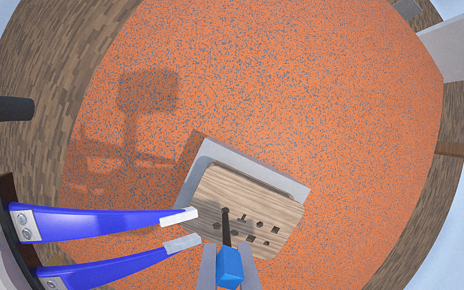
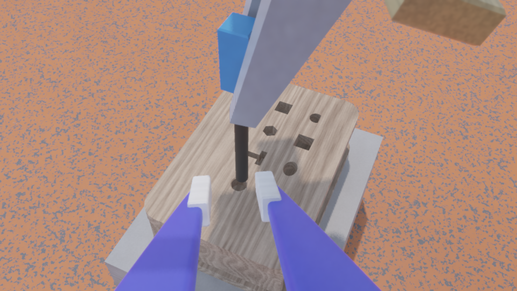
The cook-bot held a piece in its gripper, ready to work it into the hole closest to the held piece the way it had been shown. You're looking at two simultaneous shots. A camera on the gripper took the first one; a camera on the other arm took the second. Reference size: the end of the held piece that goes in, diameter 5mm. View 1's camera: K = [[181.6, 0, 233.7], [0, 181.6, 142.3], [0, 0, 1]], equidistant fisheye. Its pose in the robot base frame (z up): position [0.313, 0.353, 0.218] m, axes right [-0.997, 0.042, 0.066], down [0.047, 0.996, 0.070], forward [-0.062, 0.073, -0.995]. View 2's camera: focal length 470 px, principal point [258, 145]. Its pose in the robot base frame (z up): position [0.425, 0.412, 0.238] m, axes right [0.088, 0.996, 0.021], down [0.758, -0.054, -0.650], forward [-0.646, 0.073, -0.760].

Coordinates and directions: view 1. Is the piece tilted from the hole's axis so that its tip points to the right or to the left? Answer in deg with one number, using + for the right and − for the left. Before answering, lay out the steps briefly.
Tip at [225, 214]
50 mm back along its center line: [227, 254]
If it were straight, that would be at [227, 254]
The difference has a component of 0.7 px to the right
At about 1.87 px/mm, that's 0.7 / 1.87 = 0.4 mm
Its tail end leans asin(0.4 / 50) = 0° that way
Final answer: 0

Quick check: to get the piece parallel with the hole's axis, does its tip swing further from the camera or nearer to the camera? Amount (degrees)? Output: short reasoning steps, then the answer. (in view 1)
If it were straight, the piece would be seen about 27° from end-on
It's seen about 27° from end-on
Its tail end leans 27 - 27 = 0°
Final answer: 0 degrees

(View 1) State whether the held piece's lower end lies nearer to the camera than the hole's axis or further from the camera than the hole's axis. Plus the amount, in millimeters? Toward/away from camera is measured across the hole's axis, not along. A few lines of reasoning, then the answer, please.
View 1: tip at [225, 214], hole at [225, 210]
View 2: tip at [241, 178], hole at [239, 184]
Let g be the gap along the axis, d the offset away from view 1's camera, and s the offset to the right in view 1
s ≈ -0.3 mm
In view 1 it looks 2.9 mm out along the axis: 0.43 g + 0.9 d = 2.9
In view 2 it looks 2.2 mm out along the axis: 0.59 g + 0.02 d + 0.81 s = 2.2
Solving: g = 4.1 mm, d = 1.3 mm
Final answer: further, 1.3 mm

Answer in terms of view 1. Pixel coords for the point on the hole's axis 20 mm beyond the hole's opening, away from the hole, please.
[225, 222]

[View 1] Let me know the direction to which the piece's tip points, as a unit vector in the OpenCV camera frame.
[-0.07, -0.07, 0.99]

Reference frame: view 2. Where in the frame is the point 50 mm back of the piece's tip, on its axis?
[240, 83]

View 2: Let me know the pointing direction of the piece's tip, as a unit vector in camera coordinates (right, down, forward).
[-0.02, 0.66, 0.76]

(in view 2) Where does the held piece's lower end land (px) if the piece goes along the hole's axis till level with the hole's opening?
[242, 184]

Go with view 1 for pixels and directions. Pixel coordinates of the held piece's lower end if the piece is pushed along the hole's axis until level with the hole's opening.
[224, 212]

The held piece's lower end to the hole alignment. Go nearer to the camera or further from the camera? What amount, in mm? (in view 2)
further, 0.3 mm

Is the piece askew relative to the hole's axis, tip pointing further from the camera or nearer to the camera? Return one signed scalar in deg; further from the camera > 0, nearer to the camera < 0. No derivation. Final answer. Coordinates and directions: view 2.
0
